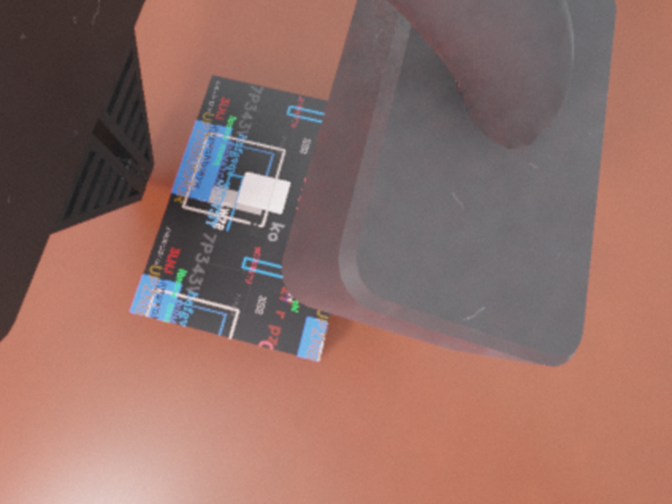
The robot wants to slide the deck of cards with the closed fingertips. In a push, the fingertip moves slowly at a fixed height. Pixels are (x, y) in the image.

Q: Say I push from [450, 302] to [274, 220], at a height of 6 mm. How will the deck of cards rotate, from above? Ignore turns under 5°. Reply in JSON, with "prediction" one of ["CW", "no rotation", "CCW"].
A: {"prediction": "no rotation"}
